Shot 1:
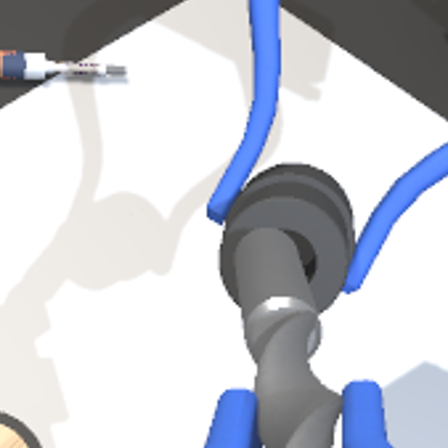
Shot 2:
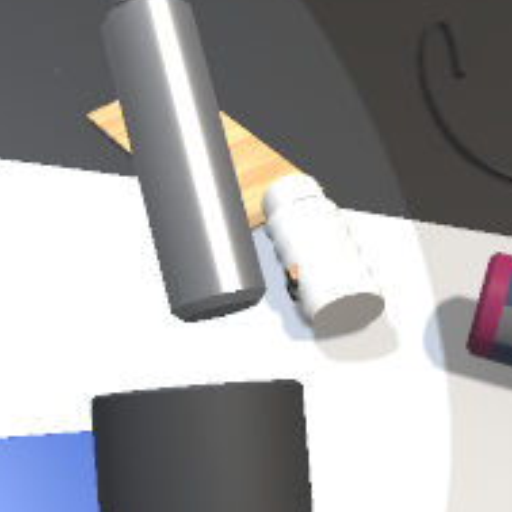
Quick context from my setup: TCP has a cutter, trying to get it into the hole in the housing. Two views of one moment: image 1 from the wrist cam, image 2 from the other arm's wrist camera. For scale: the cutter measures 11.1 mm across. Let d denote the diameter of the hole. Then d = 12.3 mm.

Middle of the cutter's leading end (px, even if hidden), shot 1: (265, 256)
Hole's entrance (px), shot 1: (283, 262)
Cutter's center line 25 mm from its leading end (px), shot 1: (276, 305)
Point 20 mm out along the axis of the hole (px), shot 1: (276, 287)
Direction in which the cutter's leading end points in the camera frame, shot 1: [-0.08, -0.19, 0.98]
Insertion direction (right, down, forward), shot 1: [0.06, -0.10, 0.99]
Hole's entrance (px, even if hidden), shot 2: (196, 389)
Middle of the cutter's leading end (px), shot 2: (221, 311)
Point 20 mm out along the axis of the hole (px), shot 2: (182, 215)
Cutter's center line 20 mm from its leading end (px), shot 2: (178, 145)
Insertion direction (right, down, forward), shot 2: [0.08, 0.99, -0.10]
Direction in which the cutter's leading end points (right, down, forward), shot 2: [0.24, 0.96, -0.13]
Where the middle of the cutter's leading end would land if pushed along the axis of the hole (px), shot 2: (227, 386)
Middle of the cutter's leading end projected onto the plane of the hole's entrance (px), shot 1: (269, 247)
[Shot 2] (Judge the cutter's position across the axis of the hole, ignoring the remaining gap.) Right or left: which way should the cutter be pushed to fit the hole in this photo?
It should be pushed to the left.
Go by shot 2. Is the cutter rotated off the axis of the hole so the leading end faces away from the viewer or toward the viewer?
Toward
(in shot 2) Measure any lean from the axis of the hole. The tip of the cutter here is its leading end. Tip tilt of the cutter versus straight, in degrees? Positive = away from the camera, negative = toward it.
-2°
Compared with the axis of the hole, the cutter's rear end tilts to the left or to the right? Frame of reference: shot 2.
Left
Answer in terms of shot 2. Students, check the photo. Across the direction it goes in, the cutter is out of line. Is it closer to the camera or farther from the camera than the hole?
Closer
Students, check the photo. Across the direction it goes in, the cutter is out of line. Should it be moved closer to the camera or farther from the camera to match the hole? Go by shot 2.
Farther
